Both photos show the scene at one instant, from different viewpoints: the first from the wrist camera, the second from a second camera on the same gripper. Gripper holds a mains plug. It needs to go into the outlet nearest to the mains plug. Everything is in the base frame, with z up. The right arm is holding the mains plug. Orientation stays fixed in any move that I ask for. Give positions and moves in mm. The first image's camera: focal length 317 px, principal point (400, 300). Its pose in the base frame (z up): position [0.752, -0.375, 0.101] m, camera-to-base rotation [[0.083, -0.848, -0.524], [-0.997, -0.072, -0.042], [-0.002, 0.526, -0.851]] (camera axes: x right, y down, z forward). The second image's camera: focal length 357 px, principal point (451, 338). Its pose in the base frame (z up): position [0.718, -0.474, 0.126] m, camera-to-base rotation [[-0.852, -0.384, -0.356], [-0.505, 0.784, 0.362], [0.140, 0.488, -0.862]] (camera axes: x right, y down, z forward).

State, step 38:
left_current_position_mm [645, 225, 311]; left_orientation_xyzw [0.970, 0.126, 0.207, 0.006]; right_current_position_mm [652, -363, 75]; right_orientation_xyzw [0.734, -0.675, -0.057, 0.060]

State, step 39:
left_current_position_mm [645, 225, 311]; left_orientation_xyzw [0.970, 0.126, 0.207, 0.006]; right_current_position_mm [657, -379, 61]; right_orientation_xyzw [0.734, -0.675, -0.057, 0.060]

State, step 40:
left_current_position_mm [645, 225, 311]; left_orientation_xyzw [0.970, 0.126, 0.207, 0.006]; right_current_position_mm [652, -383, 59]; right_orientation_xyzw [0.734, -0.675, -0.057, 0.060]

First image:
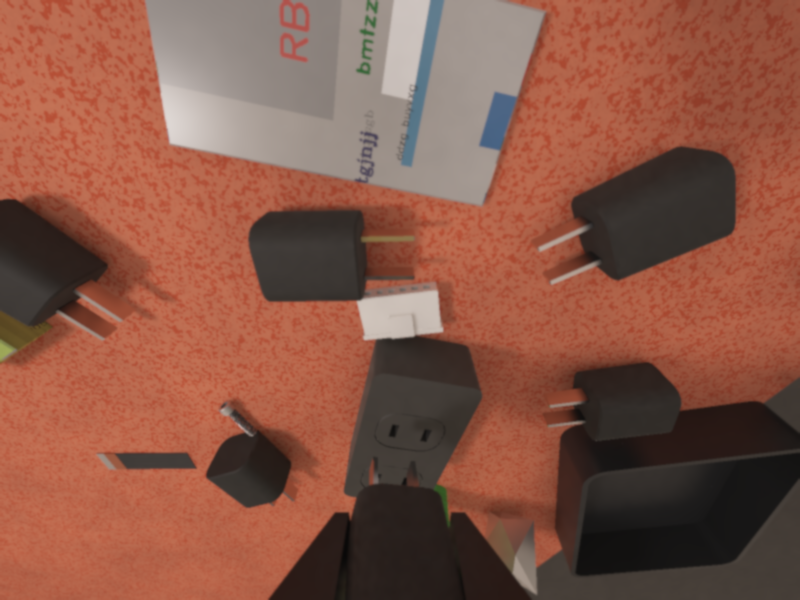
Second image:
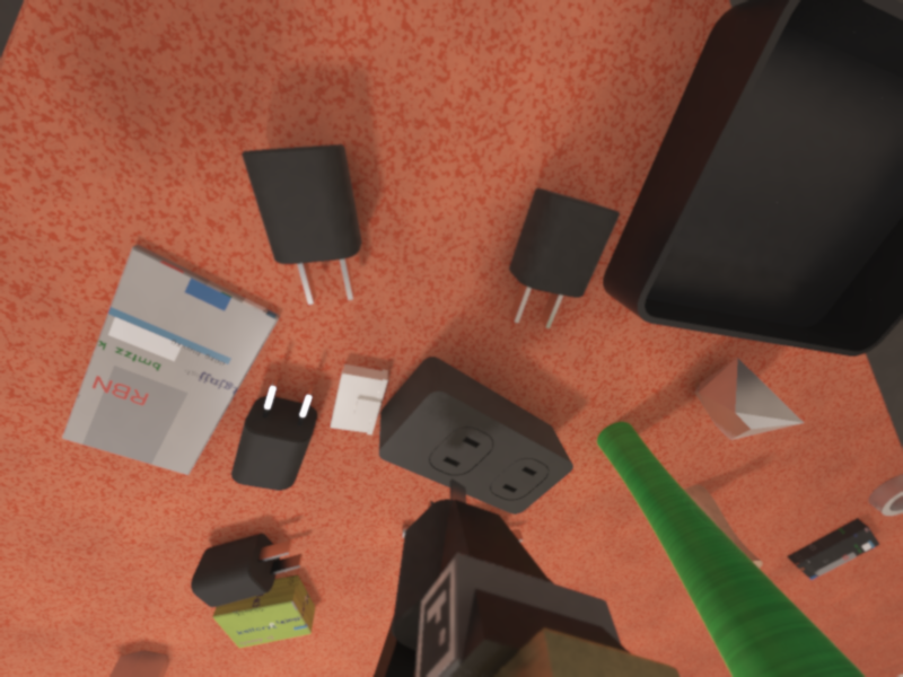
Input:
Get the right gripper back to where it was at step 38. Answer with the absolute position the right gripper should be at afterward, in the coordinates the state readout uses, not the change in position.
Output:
[652, -363, 75]
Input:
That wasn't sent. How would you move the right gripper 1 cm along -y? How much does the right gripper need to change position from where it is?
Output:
[0, -10, 0]
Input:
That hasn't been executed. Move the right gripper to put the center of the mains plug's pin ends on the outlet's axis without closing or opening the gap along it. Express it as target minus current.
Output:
[-5, -7, 0]
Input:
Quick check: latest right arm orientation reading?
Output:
[0.734, -0.675, -0.057, 0.060]
